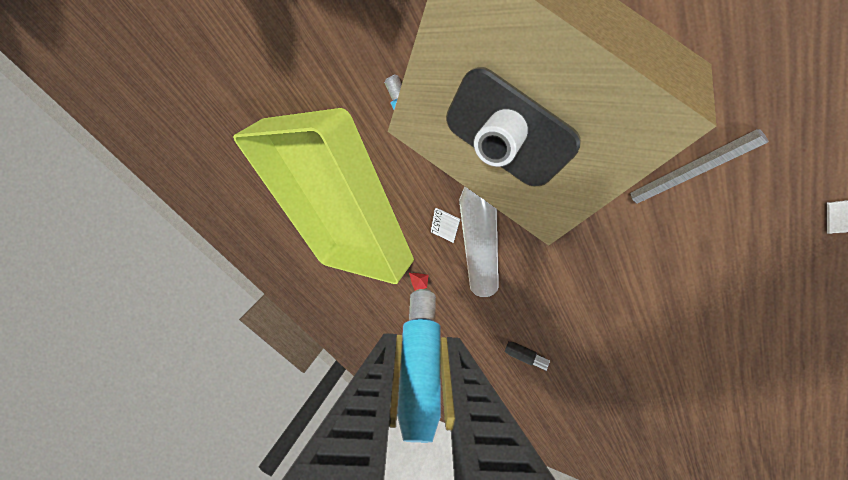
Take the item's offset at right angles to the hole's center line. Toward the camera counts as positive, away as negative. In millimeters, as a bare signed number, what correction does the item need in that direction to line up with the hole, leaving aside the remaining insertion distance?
38.6
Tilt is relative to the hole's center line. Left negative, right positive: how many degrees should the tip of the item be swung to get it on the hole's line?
27°
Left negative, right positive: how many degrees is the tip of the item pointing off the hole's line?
-27°
